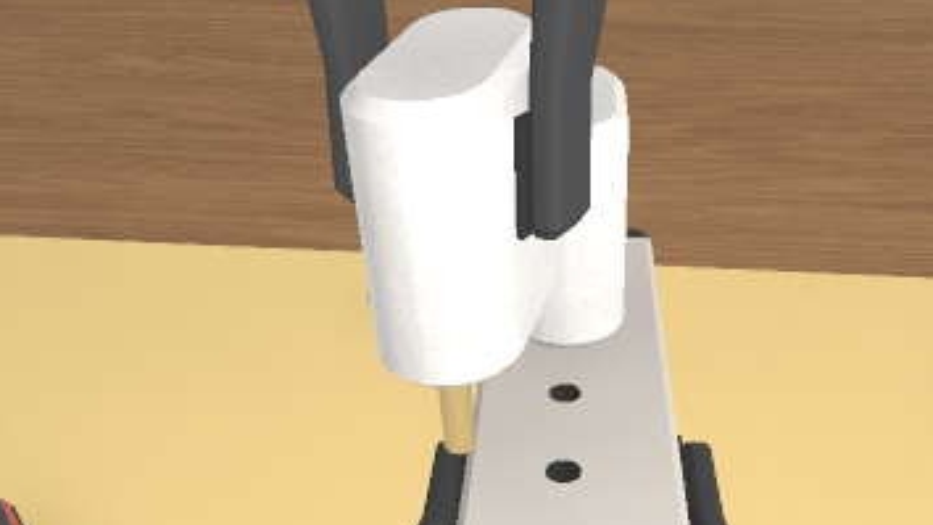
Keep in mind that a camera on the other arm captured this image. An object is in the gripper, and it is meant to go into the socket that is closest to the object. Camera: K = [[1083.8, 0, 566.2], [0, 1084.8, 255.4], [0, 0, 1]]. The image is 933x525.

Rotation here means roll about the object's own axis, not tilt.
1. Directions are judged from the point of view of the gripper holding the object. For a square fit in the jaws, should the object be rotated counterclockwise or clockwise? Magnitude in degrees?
Clockwise, 14 deg

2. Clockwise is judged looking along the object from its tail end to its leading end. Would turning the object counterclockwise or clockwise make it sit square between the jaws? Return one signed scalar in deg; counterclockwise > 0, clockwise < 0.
-14
